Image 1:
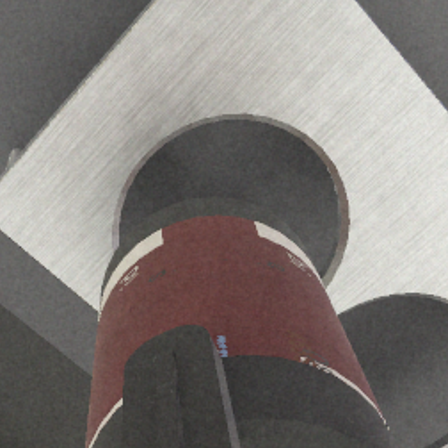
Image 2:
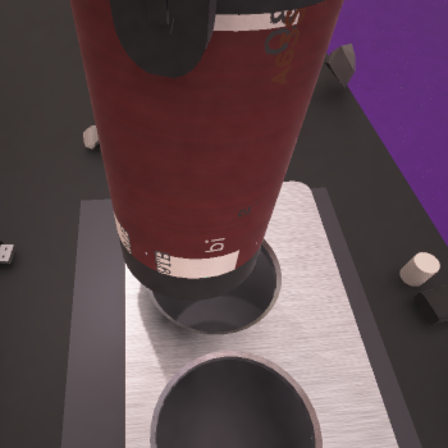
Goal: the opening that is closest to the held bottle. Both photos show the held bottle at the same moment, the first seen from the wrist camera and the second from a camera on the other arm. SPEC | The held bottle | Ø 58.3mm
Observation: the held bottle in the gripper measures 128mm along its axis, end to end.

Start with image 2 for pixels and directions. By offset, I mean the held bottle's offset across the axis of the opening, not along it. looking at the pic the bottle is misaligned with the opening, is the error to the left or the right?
to the left
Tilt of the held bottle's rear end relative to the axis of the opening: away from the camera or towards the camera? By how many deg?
away, 3°
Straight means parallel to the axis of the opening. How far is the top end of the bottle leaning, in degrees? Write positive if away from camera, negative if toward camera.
+3°
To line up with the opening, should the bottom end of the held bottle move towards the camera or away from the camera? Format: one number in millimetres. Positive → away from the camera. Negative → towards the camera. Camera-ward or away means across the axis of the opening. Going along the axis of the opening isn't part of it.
+2.7
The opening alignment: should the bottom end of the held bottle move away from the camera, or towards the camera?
away
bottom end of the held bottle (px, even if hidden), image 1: (207, 302)
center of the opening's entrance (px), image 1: (230, 236)
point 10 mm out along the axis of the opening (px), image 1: (233, 250)
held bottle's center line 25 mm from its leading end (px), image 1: (214, 341)
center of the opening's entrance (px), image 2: (213, 271)
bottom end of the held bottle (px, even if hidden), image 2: (190, 245)
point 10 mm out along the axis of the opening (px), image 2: (214, 259)
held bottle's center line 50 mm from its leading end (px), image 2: (196, 141)
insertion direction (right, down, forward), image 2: [-0.02, 0.47, 0.88]
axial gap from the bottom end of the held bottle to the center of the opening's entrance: 23.6 mm
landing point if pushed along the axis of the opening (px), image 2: (189, 273)
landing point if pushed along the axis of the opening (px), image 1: (201, 266)
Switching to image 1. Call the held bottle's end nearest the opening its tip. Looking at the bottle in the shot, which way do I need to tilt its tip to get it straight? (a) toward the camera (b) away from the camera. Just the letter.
a
